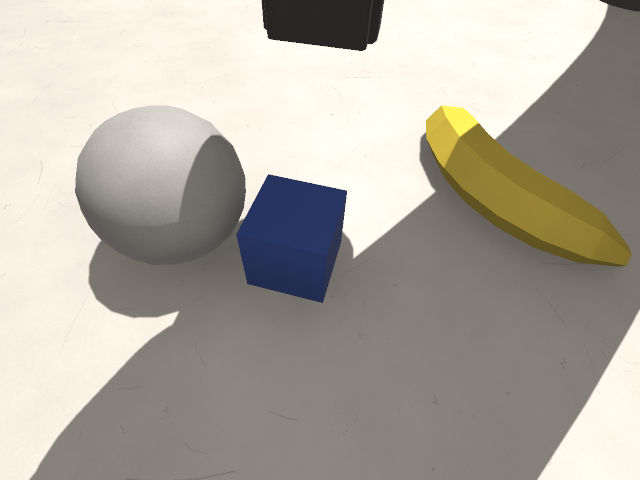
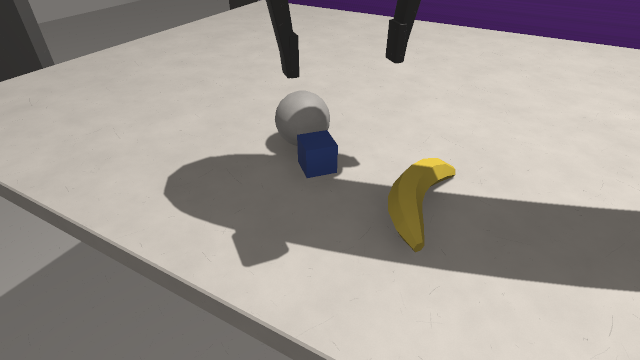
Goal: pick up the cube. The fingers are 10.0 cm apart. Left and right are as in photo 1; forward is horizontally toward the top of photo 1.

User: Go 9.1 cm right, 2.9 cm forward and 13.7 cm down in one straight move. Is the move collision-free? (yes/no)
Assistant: no
